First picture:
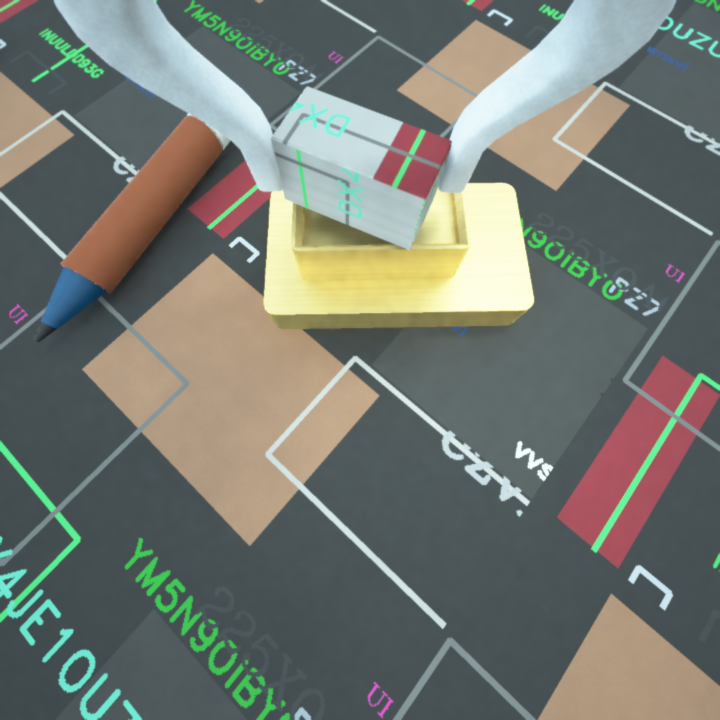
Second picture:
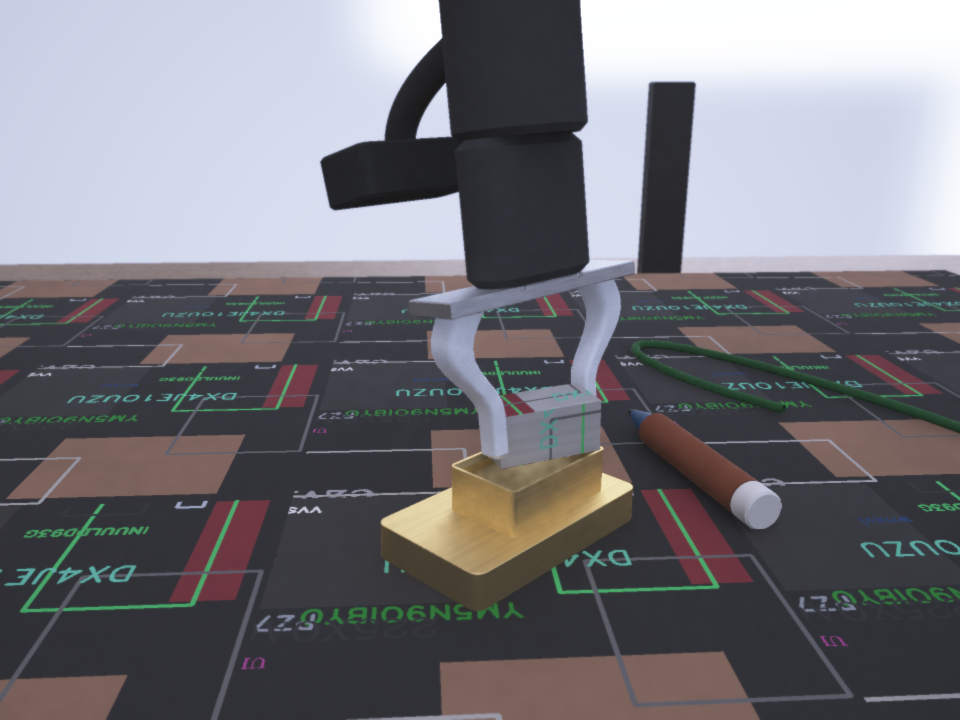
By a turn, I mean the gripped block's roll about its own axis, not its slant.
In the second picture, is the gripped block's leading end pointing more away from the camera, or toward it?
Away
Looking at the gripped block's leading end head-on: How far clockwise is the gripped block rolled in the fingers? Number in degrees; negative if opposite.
-24
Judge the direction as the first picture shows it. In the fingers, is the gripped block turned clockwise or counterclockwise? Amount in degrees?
Clockwise, 24 degrees
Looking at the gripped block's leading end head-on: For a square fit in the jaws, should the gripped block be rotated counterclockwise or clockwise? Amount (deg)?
Clockwise, 24 degrees
